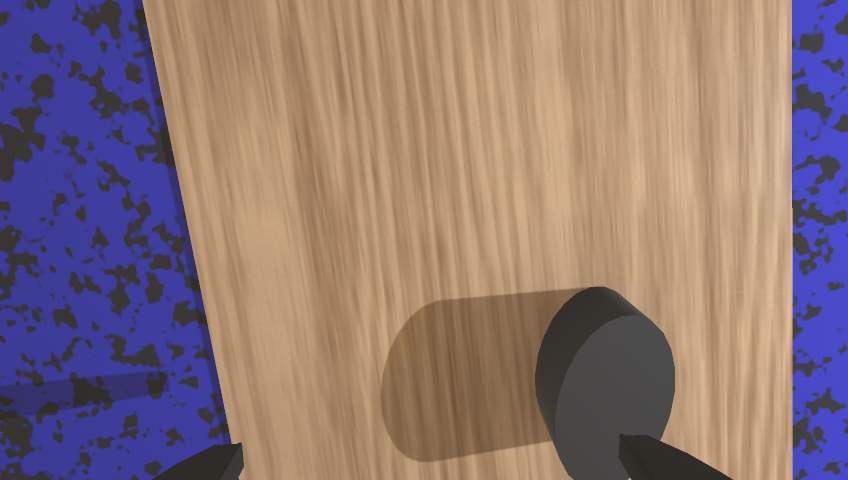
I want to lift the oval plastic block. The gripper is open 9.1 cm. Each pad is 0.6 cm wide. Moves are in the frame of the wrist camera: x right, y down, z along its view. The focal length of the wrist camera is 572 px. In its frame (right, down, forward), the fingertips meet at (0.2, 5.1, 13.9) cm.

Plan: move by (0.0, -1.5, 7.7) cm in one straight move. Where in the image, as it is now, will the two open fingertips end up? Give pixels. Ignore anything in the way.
(307, 338) and (549, 333)

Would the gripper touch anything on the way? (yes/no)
yes

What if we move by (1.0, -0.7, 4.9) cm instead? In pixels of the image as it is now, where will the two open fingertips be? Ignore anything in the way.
(320, 377) and (597, 370)

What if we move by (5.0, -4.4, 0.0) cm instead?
(449, 273) and (825, 264)

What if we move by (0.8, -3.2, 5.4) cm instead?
(317, 299) and (588, 292)

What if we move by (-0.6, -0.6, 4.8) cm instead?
(272, 381) and (551, 374)

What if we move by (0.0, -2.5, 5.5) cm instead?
(294, 319) and (563, 312)

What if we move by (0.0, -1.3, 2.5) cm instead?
(271, 376) and (588, 369)
